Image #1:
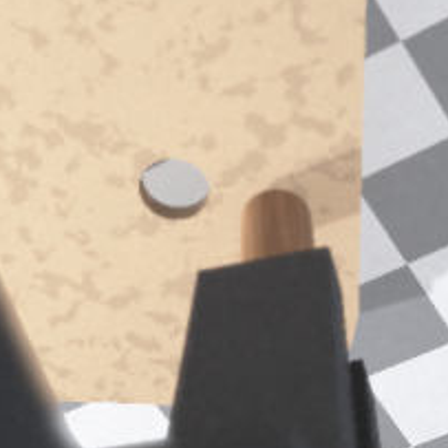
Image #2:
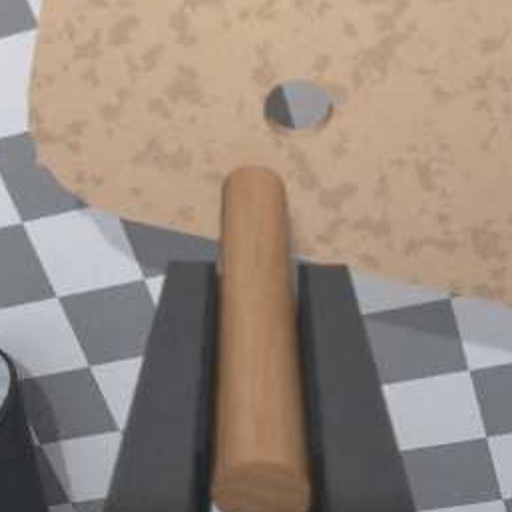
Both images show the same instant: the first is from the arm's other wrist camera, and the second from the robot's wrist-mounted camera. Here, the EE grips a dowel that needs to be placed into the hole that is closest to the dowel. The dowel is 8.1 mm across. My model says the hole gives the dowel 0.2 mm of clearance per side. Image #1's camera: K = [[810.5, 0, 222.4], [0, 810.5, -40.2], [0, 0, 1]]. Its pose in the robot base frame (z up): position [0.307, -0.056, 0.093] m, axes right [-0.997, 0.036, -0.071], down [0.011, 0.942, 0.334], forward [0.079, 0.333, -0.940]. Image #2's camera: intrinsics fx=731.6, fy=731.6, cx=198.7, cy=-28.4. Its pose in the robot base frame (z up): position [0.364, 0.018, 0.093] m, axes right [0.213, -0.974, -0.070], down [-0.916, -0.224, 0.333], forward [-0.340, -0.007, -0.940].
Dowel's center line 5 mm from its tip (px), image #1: (277, 247)
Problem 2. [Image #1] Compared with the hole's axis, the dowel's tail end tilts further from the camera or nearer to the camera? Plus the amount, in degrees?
2 degrees nearer
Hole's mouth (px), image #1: (174, 189)
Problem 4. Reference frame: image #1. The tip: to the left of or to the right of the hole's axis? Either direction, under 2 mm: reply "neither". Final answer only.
Right
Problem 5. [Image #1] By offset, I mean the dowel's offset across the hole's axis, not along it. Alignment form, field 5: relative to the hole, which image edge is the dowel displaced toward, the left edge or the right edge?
Right edge
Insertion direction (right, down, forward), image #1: [0.07, -0.33, 0.94]
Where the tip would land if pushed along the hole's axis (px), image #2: (253, 184)
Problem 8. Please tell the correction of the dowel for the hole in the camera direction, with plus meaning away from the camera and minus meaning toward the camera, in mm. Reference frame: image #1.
-1.2 mm
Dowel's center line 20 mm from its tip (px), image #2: (256, 321)
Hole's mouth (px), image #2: (297, 110)
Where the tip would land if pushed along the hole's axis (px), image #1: (276, 210)
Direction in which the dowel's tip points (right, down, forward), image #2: [0.05, -0.38, 0.92]
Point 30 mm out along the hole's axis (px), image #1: (128, 407)
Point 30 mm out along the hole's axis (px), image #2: (318, 290)
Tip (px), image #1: (276, 219)
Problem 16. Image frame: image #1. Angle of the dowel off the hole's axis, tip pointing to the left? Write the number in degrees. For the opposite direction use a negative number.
2
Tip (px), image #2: (253, 191)
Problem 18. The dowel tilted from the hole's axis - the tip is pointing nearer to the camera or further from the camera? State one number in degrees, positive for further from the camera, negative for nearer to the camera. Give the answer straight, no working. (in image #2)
-3
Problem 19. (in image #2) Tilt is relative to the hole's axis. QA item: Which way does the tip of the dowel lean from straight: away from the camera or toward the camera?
The tip leans 3° toward the camera.
